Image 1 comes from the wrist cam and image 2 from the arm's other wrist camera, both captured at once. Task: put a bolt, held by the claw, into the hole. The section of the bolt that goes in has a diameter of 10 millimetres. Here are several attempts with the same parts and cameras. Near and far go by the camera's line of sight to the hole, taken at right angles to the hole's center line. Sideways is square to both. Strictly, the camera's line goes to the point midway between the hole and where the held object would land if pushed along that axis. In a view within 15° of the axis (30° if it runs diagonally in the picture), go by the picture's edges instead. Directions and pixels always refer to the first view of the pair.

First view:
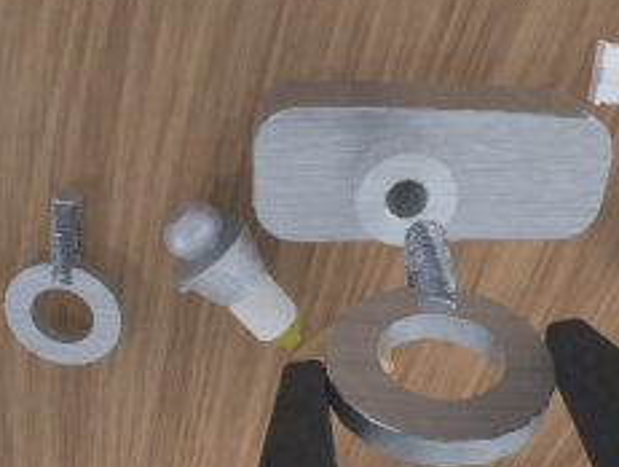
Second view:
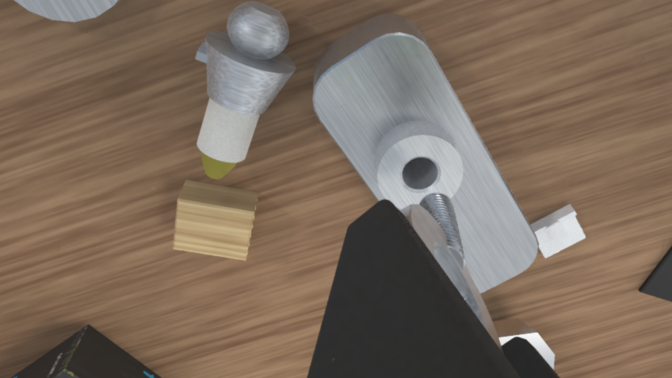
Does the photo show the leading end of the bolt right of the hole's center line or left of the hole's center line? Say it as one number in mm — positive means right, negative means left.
1

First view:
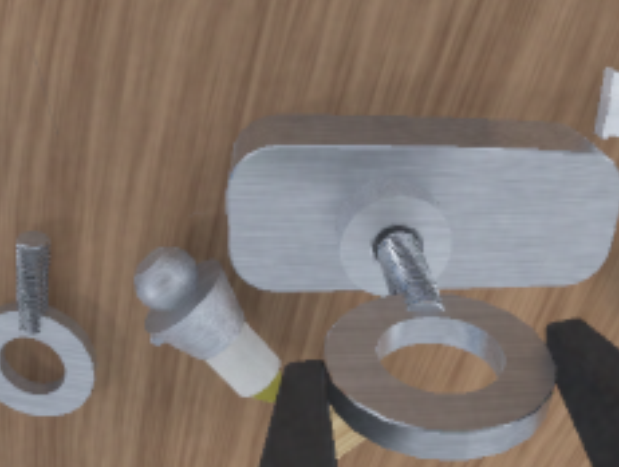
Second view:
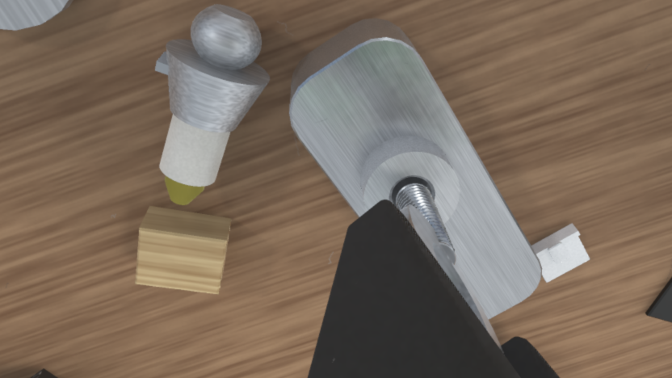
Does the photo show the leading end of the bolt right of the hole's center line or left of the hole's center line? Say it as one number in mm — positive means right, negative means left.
0
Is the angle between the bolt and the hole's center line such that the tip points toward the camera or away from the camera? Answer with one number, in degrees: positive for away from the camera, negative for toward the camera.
0

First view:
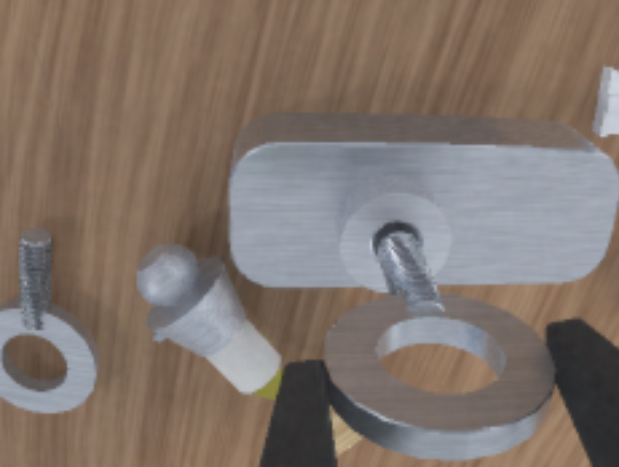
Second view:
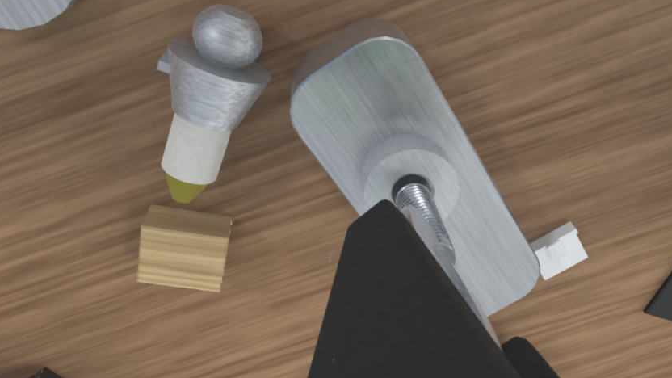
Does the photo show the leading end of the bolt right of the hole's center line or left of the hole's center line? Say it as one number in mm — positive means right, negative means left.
0
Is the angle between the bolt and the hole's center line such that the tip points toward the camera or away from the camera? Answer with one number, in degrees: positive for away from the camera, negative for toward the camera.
0

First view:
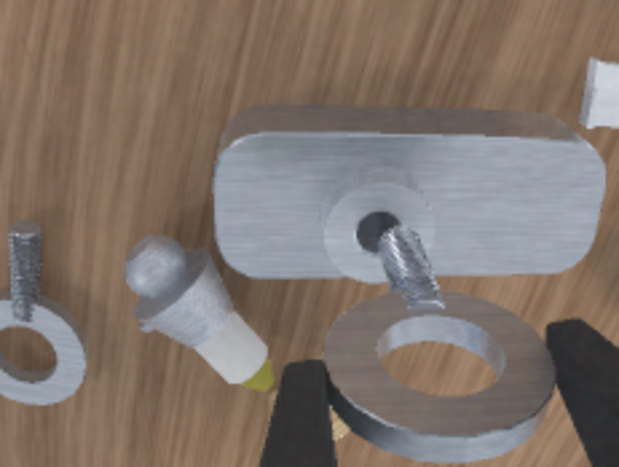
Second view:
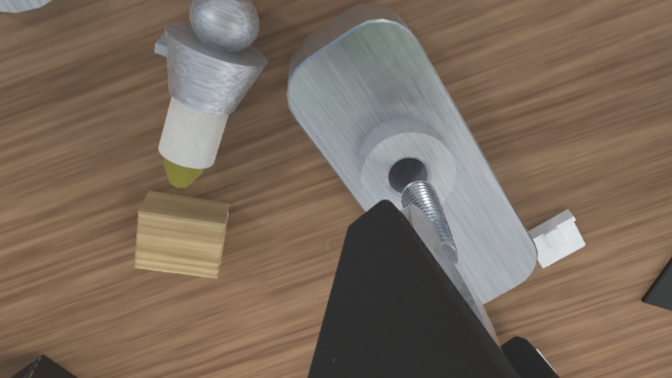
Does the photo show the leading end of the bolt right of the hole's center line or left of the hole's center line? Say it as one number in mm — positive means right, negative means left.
3
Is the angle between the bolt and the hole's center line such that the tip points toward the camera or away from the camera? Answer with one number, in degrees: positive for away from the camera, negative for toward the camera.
-2
